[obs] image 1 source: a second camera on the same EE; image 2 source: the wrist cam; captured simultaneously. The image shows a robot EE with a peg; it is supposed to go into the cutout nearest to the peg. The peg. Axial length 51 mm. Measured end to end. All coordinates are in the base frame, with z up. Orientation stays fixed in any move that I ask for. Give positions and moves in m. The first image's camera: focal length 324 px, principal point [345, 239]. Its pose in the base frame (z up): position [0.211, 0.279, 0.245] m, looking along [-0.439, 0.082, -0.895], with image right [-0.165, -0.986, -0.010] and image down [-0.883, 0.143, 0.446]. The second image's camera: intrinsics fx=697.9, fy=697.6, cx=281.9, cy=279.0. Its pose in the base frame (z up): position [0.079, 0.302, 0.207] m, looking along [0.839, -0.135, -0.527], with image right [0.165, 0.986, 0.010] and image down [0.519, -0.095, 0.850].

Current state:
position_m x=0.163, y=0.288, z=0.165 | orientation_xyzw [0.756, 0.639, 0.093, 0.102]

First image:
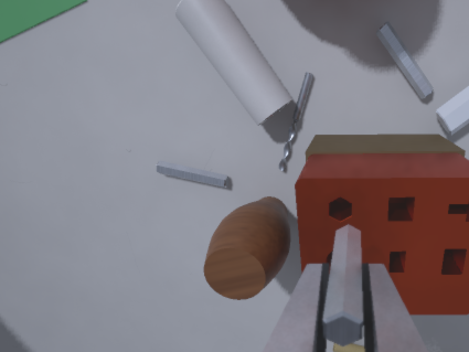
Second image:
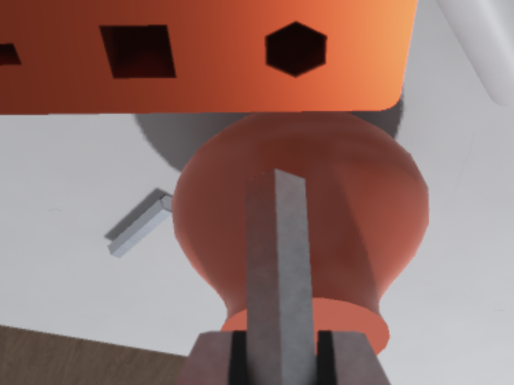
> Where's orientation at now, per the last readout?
[0.756, 0.639, 0.093, 0.102]
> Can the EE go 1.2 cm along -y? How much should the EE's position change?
x=0.000, y=-0.012, z=0.000
